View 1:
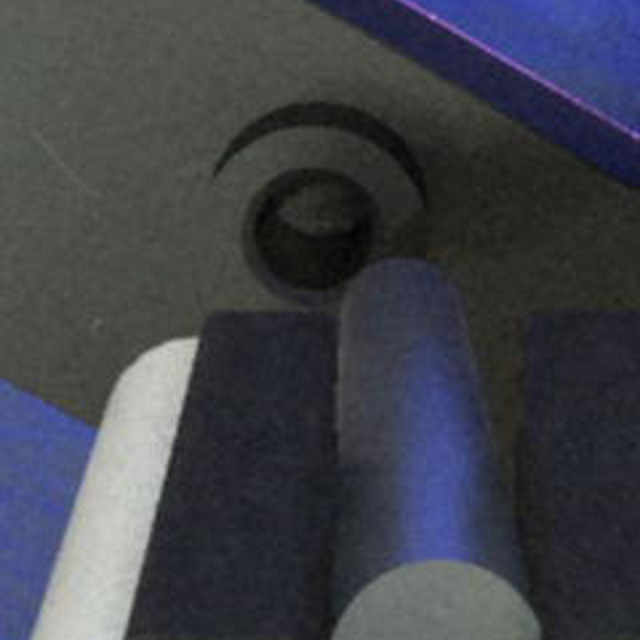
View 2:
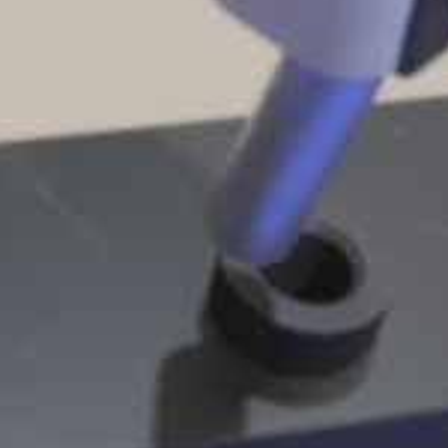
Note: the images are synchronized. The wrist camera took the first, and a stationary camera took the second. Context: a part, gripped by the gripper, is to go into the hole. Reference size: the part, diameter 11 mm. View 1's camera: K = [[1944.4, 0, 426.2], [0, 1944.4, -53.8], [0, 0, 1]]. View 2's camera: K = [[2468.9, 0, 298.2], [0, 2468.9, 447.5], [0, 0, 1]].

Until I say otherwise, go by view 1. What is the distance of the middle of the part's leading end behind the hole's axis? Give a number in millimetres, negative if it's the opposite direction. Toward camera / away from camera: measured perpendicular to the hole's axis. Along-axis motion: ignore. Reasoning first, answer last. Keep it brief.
View 1: leading end at [401, 318], hole at [313, 237]
View 2: leading end at [250, 224], hole at [309, 261]
Let g be the gap along the axis, d the offset away from view 1's camera, and s the offset to the right in view 1
s ≈ 8.7 mm
In view 1 it looks 5.8 mm out along the axis: 0.33 g + 0.94 d - 0.07 s = 5.8
In view 2 it looks 1.7 mm out along the axis: 0.67 g + 0.38 d - 0.63 s = 1.7
Solving: g = 8.6 mm, d = 3.8 mm
Answer: 3.8
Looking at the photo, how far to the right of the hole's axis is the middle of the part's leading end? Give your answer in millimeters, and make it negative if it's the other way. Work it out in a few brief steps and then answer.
Leading end at [401, 318], hole at [313, 237]
Gap along the axis ≈ 8.6 mm
Pushed straight in, it lands at [402, 284]
Its miss has a component of 92.9 px to the right
Scale that way ≈ 10.63 px/mm
Offset = 92.9 / 10.63 = 8.7 mm
Answer: 8.7
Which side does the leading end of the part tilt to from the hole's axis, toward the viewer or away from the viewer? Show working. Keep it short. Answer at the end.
Leading end at [401, 318]
50 mm back along its center line: [419, 492]
If it were straight, that would be at [394, 601]
The difference has a component of 107.1 px toward the viewer
At about 14.42 px/mm, that's 107.1 / 14.42 = 7.4 mm
Its tail end leans asin(7.4 / 50) = 9° that way, so its leading end points away from the viewer
Answer: Away
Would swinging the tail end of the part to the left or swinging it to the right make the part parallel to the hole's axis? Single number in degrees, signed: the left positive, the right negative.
1
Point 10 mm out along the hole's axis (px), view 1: [307, 274]
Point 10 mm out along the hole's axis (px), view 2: [328, 206]
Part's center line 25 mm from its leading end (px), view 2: [316, 97]
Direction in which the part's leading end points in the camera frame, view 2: [-0.30, 0.47, 0.83]
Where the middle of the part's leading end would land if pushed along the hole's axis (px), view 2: [235, 272]
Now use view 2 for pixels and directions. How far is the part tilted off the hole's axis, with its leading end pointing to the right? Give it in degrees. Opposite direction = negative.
-7
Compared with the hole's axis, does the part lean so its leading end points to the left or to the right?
Left
